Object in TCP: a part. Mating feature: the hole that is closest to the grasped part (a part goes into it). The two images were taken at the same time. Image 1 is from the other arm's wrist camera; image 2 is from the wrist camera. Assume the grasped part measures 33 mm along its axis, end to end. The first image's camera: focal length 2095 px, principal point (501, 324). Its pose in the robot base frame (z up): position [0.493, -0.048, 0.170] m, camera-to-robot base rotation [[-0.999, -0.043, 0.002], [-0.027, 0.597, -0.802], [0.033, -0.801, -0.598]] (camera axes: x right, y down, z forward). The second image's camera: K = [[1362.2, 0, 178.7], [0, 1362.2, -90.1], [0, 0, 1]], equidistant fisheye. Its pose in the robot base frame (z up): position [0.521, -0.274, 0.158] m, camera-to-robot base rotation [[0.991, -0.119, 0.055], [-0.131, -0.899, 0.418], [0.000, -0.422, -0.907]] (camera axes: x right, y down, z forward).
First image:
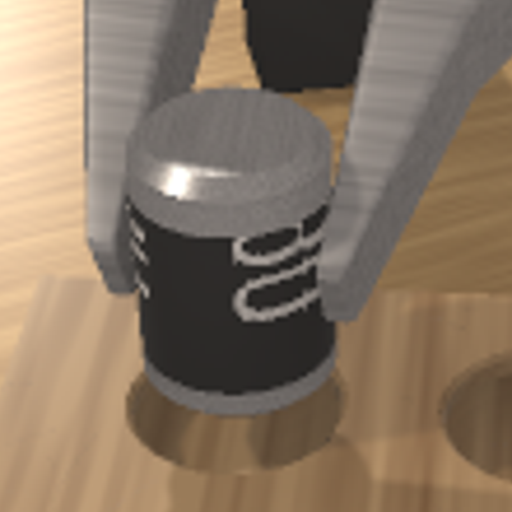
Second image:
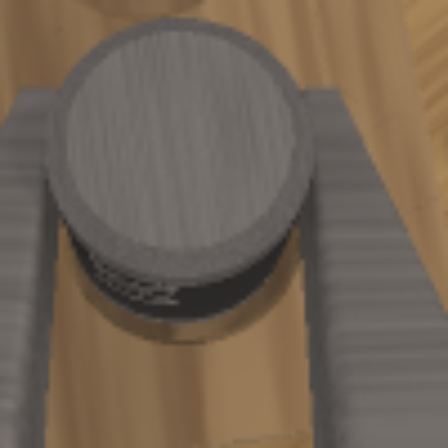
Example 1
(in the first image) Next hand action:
It's lined up and straight, so guide it straight in.
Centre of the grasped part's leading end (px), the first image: (241, 367)
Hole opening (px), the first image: (237, 401)
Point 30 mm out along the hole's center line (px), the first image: (226, 192)
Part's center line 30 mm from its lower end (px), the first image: (229, 153)
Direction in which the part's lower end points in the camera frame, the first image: [-0.03, 0.80, 0.60]
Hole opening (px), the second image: (183, 224)
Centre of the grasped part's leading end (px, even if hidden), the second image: (178, 220)
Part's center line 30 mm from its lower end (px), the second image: (179, 147)
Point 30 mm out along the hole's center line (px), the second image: (184, 155)
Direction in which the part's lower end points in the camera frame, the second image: [0.00, 0.42, 0.91]
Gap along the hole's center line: 4.9 mm
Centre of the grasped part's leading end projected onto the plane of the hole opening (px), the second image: (178, 229)
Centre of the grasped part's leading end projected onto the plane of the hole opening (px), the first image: (242, 399)
